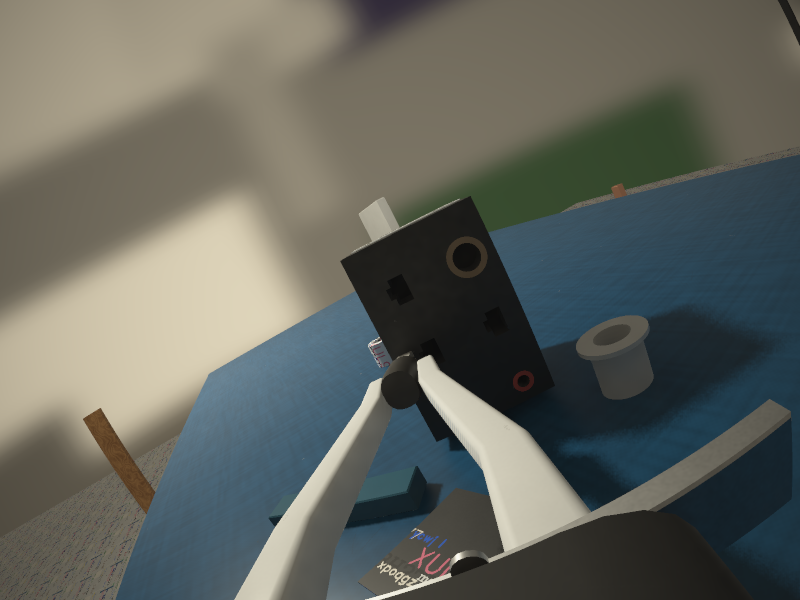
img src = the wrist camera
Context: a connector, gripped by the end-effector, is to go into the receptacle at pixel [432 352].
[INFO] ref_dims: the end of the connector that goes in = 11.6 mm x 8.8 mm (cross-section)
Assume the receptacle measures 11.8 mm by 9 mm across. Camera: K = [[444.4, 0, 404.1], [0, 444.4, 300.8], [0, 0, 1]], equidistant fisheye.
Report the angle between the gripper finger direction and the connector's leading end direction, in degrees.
8°

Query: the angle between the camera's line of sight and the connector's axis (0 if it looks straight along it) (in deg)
15°

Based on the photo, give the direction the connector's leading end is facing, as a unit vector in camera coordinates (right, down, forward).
[0.11, -0.09, 0.99]

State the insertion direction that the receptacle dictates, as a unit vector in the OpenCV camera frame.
[0.01, -0.18, 0.98]

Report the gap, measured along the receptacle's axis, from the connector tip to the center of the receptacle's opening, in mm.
1.0 mm

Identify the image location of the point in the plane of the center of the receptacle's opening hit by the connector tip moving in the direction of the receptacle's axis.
(410, 364)

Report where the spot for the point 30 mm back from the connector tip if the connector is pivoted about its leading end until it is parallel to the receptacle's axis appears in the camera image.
(410, 391)

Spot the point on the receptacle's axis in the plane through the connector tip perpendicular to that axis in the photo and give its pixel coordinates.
(432, 353)

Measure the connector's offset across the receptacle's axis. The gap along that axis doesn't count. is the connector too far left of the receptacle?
yes

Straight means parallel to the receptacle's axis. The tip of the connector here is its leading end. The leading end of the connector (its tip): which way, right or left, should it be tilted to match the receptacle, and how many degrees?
Left, 5°

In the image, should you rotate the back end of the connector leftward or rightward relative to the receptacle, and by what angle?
Rightward, 5°

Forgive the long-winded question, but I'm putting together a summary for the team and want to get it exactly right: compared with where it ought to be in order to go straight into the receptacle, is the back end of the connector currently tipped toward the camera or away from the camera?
Toward

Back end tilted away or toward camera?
toward

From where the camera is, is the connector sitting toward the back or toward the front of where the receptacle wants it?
back
